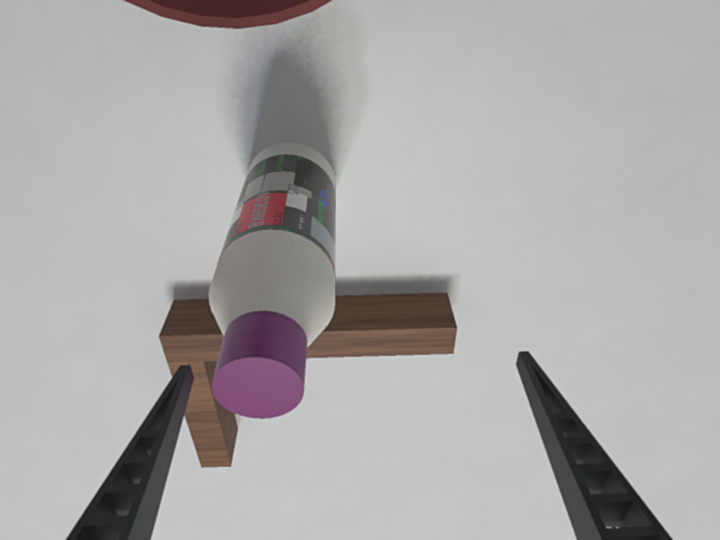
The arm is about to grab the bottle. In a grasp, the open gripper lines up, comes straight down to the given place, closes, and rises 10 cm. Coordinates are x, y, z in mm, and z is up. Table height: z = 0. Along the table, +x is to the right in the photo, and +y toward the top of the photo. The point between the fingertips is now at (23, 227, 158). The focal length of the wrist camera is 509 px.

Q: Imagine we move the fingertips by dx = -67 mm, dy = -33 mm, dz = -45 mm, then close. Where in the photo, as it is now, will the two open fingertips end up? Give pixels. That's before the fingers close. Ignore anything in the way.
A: (47, 345) and (275, 336)

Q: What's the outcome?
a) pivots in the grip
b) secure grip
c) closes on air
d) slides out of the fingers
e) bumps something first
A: e

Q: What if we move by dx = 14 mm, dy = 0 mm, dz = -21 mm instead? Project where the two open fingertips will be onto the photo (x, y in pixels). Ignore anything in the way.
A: (260, 312) and (544, 301)

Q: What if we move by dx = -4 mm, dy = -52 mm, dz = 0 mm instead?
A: (212, 490) and (473, 478)

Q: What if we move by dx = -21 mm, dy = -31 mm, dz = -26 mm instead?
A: (164, 379) and (412, 369)

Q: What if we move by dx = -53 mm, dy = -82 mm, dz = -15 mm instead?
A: (95, 503) and (317, 493)
